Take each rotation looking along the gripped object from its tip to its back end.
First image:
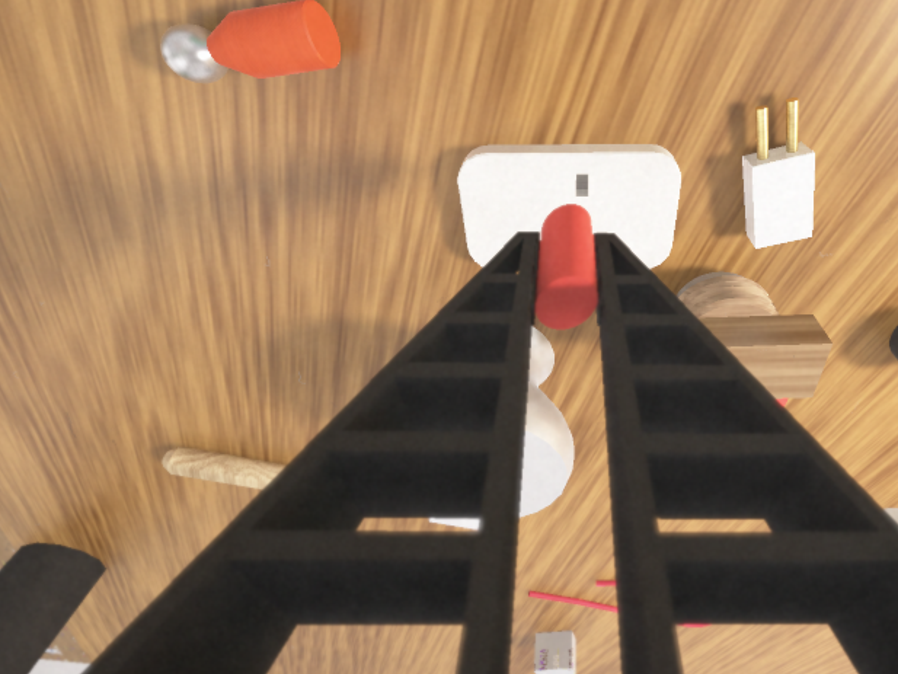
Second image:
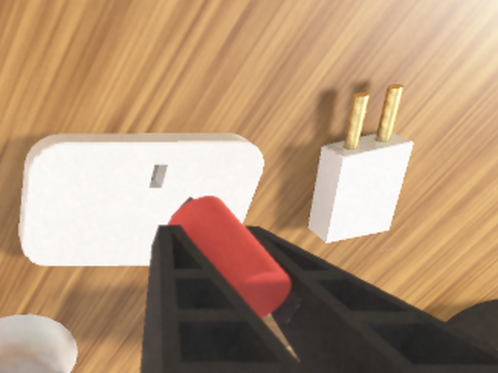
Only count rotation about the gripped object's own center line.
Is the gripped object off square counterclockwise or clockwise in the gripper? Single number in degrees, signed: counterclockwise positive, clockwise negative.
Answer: 26

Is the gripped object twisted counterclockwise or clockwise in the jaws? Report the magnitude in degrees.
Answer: 26 degrees counterclockwise
